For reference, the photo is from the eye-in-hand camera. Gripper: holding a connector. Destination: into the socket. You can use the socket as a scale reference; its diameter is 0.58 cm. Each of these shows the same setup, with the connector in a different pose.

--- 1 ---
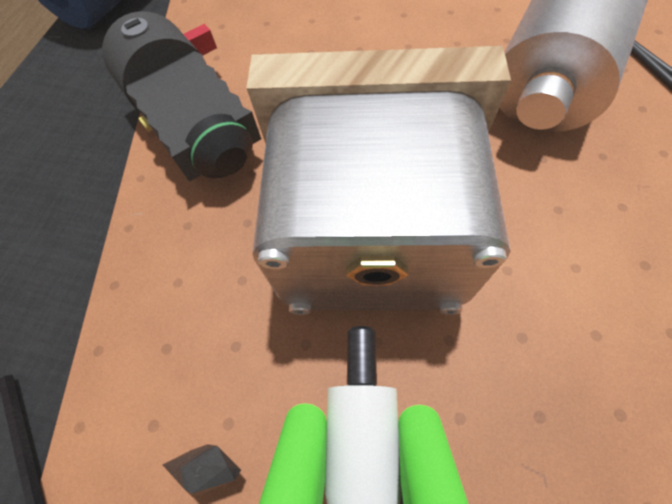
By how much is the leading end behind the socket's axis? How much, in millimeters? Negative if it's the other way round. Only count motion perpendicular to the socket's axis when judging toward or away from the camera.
-1
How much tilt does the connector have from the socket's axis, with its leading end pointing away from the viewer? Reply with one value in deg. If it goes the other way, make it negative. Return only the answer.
0
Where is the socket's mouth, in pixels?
(377, 276)
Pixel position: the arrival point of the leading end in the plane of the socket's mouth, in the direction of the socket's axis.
(360, 275)

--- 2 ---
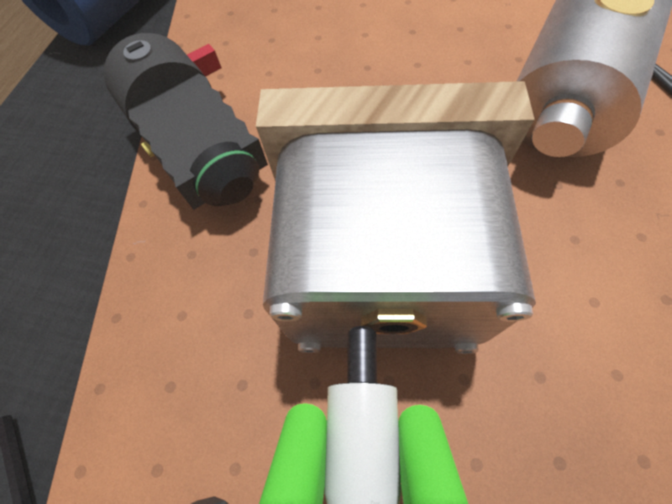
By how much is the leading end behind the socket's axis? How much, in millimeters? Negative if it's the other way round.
-1
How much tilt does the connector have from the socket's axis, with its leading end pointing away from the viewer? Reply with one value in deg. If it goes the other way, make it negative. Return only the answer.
3
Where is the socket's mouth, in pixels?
(394, 328)
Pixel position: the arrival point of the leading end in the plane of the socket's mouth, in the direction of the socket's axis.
(361, 327)

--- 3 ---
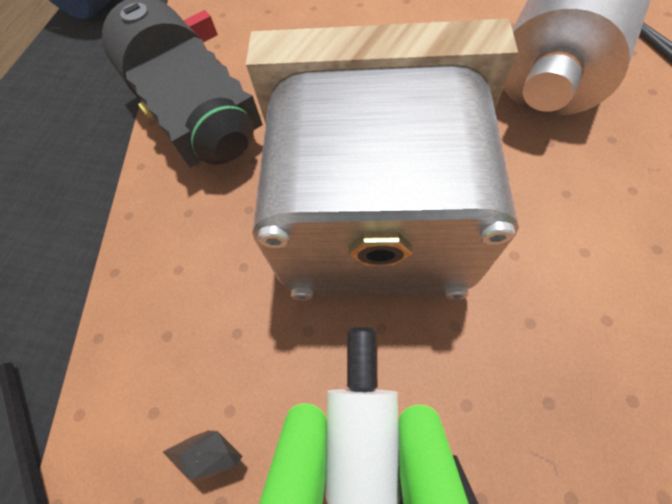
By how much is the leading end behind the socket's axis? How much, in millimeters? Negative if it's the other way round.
0
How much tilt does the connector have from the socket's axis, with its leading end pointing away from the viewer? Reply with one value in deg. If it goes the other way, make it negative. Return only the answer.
-9
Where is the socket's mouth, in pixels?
(380, 255)
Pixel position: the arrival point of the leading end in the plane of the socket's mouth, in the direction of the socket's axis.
(361, 256)

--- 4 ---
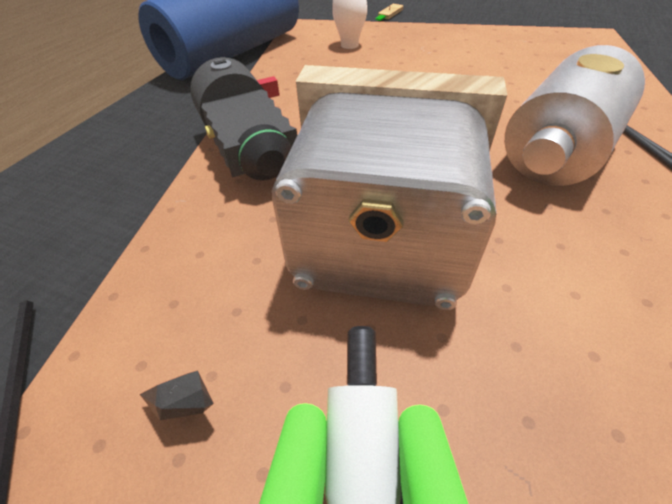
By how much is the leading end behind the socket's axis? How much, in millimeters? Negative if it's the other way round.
3
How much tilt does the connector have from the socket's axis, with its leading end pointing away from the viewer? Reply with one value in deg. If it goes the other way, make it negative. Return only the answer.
-16
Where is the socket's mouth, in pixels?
(375, 225)
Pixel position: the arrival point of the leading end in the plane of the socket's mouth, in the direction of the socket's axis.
(377, 234)

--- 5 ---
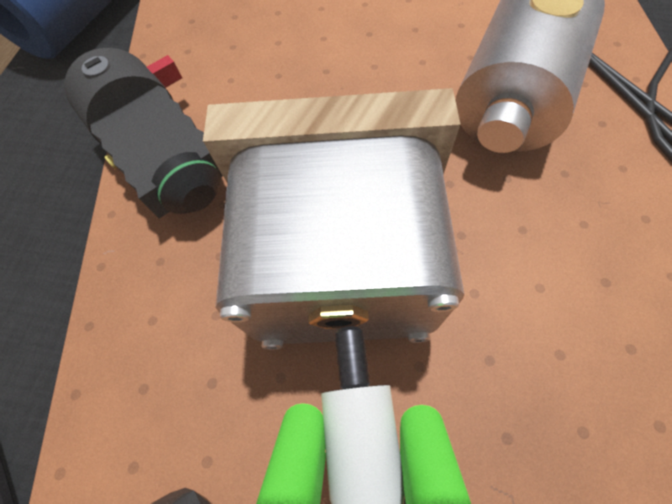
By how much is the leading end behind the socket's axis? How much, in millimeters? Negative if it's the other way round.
-8
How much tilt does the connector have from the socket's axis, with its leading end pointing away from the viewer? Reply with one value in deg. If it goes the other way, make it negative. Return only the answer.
-1
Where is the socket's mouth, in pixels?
(338, 323)
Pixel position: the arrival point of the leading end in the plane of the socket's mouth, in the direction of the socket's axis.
(347, 313)

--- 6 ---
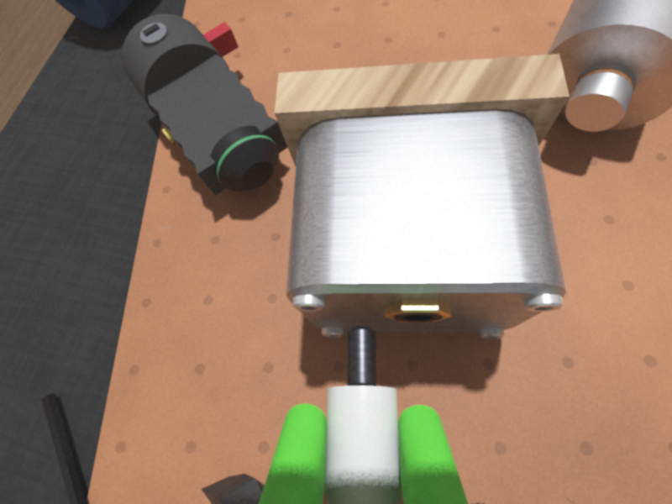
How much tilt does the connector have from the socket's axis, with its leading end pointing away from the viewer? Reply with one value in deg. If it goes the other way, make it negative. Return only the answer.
4
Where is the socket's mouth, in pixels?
(417, 317)
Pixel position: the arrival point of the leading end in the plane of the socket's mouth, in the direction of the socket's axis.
(361, 316)
